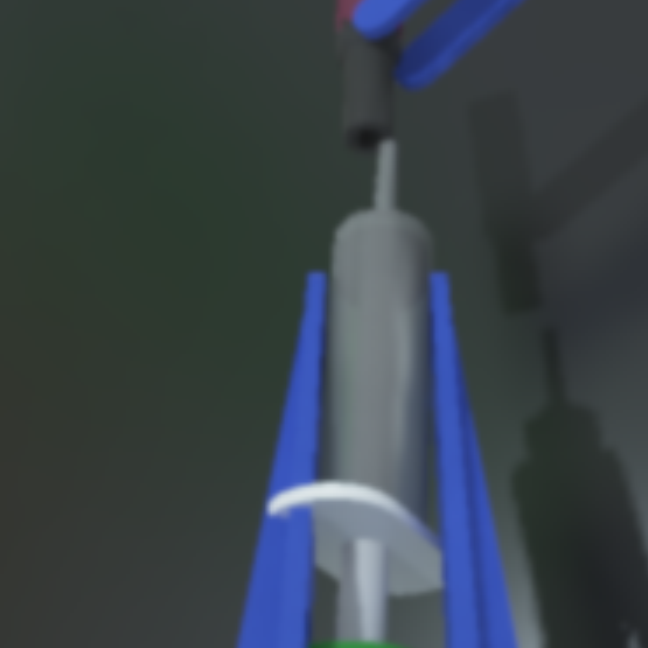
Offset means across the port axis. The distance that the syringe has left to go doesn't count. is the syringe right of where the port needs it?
yes
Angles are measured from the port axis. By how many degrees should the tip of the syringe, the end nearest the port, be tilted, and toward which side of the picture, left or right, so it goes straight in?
3° to the left
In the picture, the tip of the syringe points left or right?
right
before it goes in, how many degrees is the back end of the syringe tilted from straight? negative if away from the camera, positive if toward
+2°
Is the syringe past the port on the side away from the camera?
No
